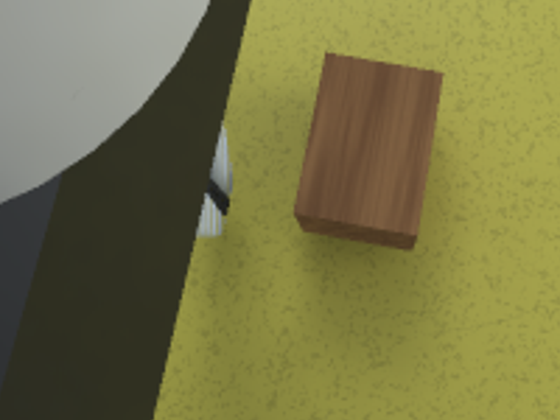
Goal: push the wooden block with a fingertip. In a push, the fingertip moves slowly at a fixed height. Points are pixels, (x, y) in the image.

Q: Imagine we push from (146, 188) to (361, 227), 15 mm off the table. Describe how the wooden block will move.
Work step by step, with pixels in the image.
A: In the image, it goes mostly right.
The center of mass is at (370, 155).
The push's line passes below the center of mass.
Pushing right, below the center of mass, turns it counterclockwise.
Answer: It slides, and turns counterclockwise by about 35° (seen from above).
